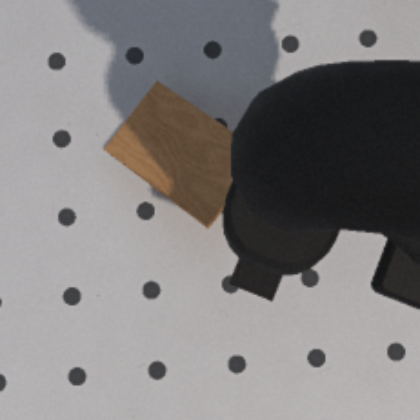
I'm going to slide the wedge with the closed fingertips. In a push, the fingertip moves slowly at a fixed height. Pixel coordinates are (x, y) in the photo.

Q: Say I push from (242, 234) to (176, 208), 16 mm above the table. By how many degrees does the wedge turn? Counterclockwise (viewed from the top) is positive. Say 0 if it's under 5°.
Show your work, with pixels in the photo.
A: In the photo, it goes mostly left.
The center of mass is at (197, 163).
The push's line passes below the center of mass.
Pushing left, below the center of mass, turns it clockwise.
Answer: -34
